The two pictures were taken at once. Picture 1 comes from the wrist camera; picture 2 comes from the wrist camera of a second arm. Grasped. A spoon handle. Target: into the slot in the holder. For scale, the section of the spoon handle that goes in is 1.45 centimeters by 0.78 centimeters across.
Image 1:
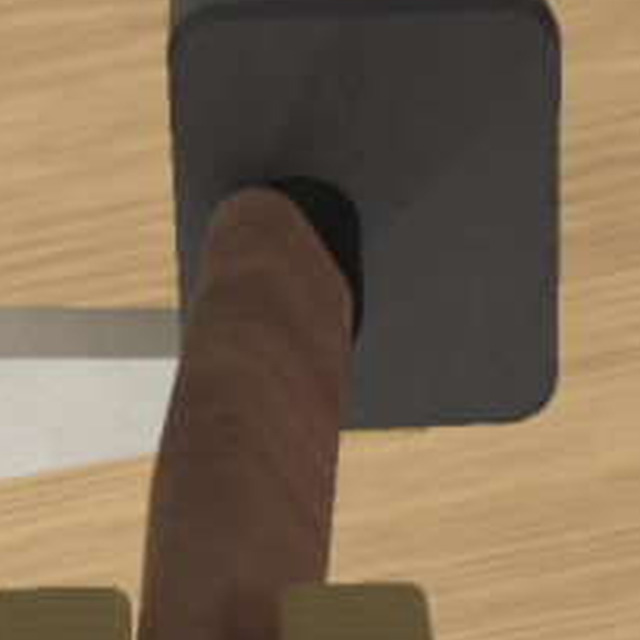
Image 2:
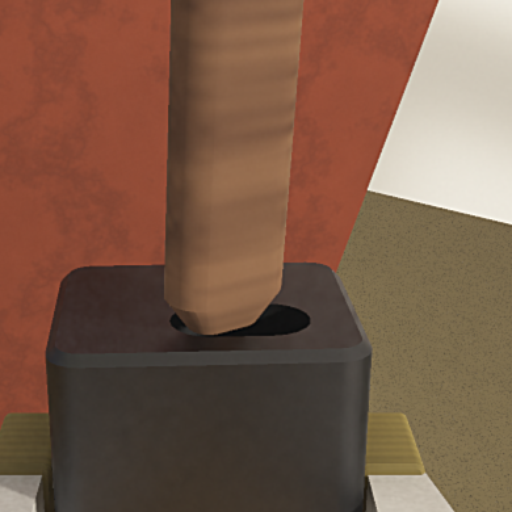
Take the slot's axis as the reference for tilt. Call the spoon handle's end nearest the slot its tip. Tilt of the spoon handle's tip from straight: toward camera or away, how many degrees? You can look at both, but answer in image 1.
Toward, 2°
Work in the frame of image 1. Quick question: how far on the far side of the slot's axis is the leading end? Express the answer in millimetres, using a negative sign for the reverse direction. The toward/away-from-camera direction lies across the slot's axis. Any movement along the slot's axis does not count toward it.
-2.4
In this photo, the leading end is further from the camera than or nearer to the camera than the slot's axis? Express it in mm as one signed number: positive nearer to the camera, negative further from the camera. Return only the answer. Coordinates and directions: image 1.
2.4
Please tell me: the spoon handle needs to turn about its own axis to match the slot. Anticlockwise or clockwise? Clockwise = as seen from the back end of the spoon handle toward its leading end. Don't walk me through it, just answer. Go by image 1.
Clockwise
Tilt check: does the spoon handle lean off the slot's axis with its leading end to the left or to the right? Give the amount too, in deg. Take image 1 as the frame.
Right, 5°
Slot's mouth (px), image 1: (301,273)
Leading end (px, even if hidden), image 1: (284,249)
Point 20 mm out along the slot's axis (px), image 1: (311,370)
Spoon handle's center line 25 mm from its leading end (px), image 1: (262,383)
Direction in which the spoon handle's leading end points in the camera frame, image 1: [0.06, -0.41, 0.91]
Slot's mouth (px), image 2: (240,319)
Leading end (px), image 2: (221,321)
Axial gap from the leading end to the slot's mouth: 0.4 mm
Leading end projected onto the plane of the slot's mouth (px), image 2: (221,324)
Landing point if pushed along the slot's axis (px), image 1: (283,247)
